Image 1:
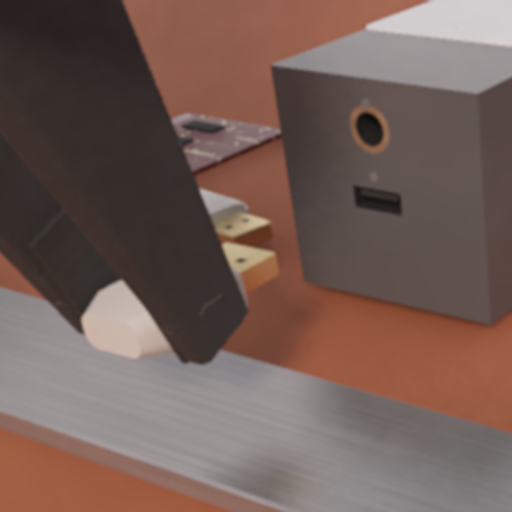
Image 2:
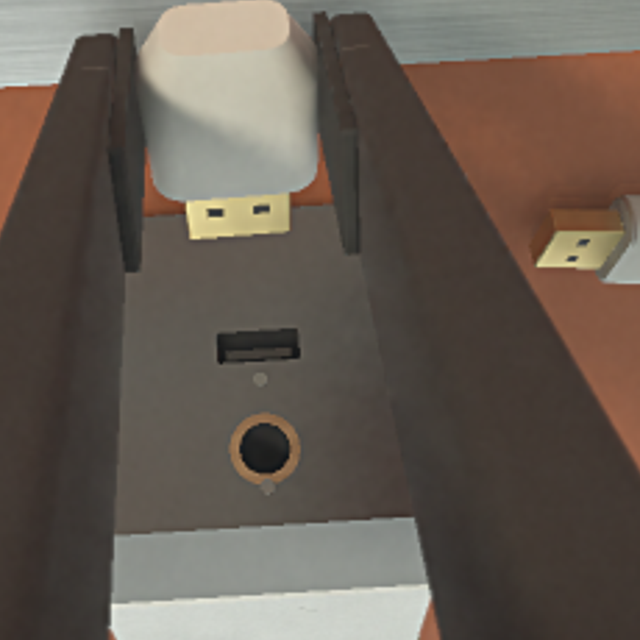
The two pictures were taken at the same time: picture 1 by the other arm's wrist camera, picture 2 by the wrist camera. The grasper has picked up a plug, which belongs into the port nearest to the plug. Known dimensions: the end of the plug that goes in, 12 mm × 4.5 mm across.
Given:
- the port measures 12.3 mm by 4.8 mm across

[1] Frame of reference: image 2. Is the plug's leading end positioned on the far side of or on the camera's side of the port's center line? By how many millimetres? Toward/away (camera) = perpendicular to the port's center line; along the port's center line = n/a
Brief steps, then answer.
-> Image 2: tip at [239, 219], port at [257, 345]
Image 1: tip at [253, 258], port at [377, 200]
Let g be the gap along the axis, d the offset away from image 2's camera, and s the offset to the right in image 2
s ≈ -1.2 mm
In image 2 it looks 14.5 mm out along the axis: 0.42 g + 0.91 d + 0.01 s = 14.5
In image 1 it looks 25.5 mm out along the axis: 0.67 g + 0.37 d + 0.64 s = 25.5
Solving: g = 40.8 mm, d = -2.9 mm
Answer: 2.9 mm to the camera's side

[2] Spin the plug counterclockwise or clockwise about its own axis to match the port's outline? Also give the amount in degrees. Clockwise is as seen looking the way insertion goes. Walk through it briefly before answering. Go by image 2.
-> Across its tip, its midline runs from [189, 223] to [289, 215]
Matched to the port, that would run from [189, 223] to [289, 216]
So it's rolled about 1° counterclockwise
Answer: 1° clockwise

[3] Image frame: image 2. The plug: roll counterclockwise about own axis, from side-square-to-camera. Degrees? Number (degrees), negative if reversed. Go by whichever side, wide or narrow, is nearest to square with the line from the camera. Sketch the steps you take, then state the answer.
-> Across its tip, its midline runs from [189, 223] to [289, 215]
Square to the camera, that would run from [189, 223] to [289, 215]
So it's rolled about 0°
Answer: 0

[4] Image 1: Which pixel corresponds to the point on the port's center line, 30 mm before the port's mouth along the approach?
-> [287, 250]

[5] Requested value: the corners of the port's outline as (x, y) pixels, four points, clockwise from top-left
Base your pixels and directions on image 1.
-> [352, 185], [400, 193], [402, 216], [355, 207]

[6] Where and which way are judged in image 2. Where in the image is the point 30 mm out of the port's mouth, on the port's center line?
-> [250, 243]

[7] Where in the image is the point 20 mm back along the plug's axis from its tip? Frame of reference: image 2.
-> [231, 121]

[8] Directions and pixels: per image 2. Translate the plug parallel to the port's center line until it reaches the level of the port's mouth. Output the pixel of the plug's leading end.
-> [250, 364]

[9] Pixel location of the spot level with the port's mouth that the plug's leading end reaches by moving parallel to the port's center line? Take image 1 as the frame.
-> [380, 188]

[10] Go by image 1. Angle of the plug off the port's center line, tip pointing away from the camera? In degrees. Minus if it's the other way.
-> 0

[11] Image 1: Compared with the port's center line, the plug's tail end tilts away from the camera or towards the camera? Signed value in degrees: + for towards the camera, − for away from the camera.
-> 0

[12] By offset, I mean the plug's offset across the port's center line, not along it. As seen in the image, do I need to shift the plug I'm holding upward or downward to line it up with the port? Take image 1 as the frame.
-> downward

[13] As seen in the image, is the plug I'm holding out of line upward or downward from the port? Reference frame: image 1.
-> upward
